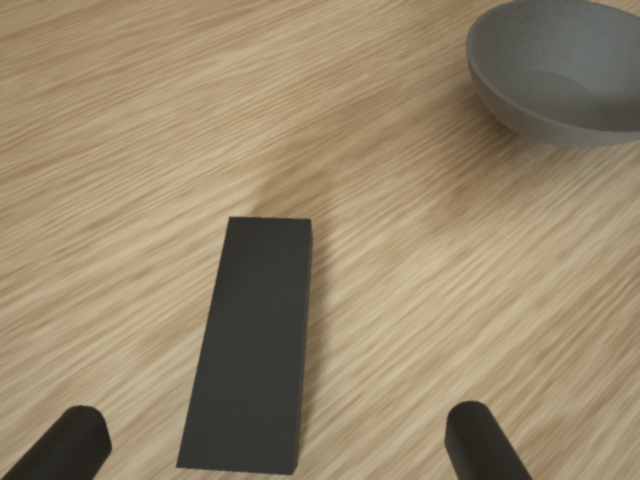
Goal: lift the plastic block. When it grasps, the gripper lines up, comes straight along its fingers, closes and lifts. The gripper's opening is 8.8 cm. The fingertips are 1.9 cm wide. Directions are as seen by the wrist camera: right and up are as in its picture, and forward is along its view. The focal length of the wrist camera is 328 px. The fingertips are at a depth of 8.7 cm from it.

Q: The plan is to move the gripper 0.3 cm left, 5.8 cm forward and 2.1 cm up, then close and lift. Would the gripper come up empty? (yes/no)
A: no
